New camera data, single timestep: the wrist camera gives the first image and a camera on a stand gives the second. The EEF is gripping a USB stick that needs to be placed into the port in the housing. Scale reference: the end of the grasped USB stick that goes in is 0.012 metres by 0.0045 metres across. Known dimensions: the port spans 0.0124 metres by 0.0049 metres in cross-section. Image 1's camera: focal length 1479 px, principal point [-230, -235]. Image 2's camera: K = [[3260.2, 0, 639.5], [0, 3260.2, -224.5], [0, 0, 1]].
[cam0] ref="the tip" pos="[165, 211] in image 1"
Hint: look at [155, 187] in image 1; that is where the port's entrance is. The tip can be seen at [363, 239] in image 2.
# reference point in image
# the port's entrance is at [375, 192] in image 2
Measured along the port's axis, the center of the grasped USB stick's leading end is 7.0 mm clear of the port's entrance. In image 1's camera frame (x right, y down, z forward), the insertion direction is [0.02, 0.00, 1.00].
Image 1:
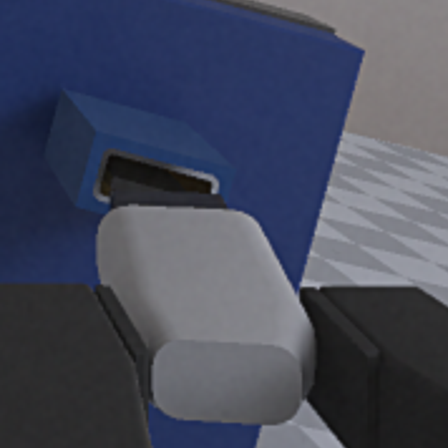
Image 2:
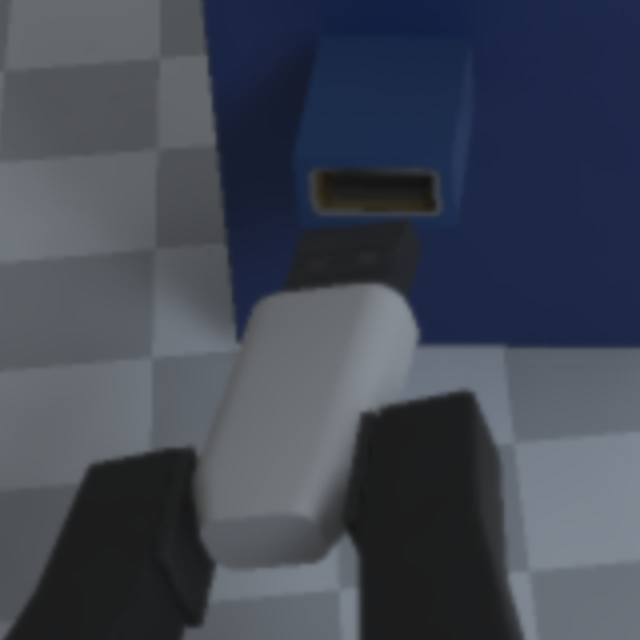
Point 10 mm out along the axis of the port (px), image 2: [364, 252]
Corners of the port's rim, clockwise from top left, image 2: [314, 172], [433, 173], [435, 211], [317, 210]
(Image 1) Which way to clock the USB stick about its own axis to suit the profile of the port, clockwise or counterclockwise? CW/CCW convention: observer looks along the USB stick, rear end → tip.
Clockwise
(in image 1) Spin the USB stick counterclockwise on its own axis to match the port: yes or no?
No
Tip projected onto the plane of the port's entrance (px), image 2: [371, 197]
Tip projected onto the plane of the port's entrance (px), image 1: [150, 192]
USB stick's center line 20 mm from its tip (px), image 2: [317, 377]
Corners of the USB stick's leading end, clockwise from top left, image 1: [109, 188], [221, 193], [221, 233], [109, 228]
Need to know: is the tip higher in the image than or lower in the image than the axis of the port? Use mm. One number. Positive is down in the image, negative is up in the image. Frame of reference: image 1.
0.5
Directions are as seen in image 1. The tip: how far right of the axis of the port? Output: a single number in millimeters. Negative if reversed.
-0.7
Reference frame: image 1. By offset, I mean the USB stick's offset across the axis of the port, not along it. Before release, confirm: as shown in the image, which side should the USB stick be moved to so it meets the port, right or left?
Right
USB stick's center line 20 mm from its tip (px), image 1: [190, 281]
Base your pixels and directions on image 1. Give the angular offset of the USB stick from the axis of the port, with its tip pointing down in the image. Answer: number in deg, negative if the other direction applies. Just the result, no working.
-2
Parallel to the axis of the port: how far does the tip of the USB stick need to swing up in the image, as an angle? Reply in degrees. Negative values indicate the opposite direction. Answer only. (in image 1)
-2
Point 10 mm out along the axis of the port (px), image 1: [178, 214]
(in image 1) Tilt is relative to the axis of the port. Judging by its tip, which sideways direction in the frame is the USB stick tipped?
Right
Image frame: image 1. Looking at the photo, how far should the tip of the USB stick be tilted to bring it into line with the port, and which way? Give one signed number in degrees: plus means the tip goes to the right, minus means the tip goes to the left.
-7°
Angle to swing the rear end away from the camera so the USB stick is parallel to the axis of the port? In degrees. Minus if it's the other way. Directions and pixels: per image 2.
-5
